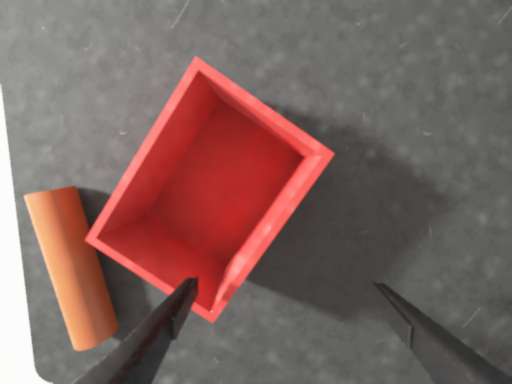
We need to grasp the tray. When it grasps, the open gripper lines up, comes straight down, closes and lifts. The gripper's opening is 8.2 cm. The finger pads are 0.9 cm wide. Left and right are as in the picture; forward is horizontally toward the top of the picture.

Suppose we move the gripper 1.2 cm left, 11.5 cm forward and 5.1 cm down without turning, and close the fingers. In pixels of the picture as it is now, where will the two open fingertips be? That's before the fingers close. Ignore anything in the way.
(195, 71) and (328, 71)

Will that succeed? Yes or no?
No

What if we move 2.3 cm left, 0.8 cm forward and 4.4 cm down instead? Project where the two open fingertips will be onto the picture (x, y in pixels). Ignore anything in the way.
(179, 240) and (306, 243)

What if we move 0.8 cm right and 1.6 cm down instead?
(220, 270) and (372, 274)

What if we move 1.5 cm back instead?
(199, 313) and (368, 319)

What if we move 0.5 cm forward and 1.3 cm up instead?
(190, 287) and (383, 293)

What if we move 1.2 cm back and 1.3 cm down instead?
(205, 294) and (359, 298)

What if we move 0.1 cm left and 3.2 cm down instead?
(210, 259) and (346, 263)

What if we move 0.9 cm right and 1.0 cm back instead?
(217, 305) and (388, 310)

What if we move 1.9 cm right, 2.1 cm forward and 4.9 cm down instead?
(245, 218) and (371, 221)
